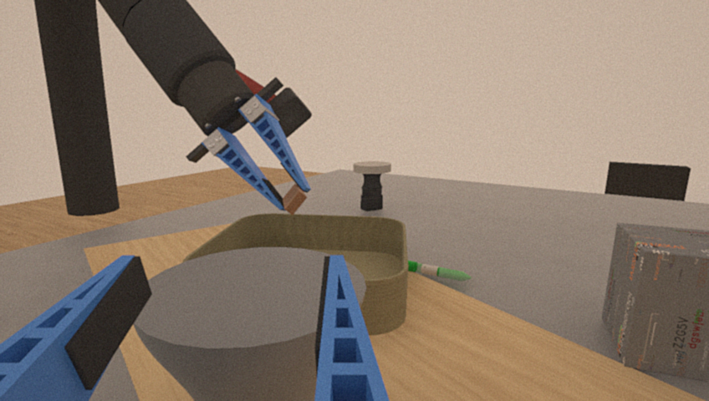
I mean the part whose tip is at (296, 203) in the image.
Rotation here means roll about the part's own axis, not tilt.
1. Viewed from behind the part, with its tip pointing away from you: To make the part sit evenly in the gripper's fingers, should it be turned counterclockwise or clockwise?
counterclockwise
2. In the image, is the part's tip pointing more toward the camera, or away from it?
toward
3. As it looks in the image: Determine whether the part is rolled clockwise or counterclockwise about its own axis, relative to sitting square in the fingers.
counterclockwise
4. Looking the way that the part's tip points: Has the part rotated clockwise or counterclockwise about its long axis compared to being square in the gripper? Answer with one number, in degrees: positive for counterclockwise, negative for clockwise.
-9.4
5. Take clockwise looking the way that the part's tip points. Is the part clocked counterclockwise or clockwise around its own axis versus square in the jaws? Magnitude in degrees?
clockwise, 9.4 degrees
